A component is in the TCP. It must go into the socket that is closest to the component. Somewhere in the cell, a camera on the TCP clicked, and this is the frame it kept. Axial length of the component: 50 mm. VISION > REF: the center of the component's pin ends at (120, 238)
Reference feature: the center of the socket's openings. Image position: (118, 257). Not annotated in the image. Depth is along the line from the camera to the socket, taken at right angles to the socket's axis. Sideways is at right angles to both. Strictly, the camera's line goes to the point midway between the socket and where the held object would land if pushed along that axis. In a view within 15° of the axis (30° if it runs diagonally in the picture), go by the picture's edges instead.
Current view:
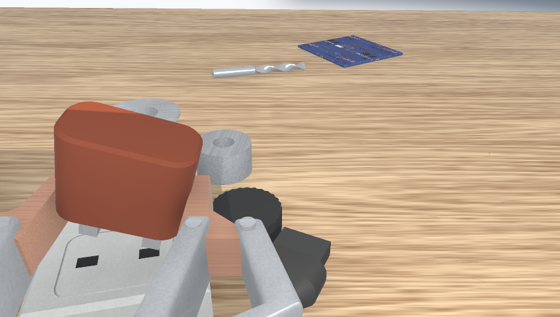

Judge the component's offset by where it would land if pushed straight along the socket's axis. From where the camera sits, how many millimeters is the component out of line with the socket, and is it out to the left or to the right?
2 mm, to the right
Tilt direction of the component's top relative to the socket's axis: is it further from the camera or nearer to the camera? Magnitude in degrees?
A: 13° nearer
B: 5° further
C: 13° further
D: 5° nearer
A
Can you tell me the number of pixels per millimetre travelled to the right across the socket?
2.9
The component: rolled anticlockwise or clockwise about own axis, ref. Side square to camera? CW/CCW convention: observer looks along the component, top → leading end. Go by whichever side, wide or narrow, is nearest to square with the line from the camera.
Clockwise
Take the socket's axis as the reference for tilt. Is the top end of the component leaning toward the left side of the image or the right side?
Right side
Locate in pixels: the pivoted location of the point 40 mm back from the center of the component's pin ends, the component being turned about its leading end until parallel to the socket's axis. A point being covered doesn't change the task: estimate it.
(97, 142)
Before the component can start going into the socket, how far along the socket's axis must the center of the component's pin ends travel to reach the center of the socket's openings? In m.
0.008 m
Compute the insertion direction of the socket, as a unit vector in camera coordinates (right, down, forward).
[-0.01, 0.86, 0.52]
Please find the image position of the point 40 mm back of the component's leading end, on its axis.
(130, 155)
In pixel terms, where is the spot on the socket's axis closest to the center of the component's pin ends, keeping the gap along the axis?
(114, 240)
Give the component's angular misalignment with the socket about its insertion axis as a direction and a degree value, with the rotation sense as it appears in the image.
clockwise 13 deg
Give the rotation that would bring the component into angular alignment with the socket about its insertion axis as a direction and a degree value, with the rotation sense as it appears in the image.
anticlockwise 13 deg
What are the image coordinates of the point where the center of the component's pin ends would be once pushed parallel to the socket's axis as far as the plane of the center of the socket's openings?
(124, 255)
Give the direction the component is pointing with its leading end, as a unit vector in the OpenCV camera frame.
[-0.29, 0.75, 0.59]
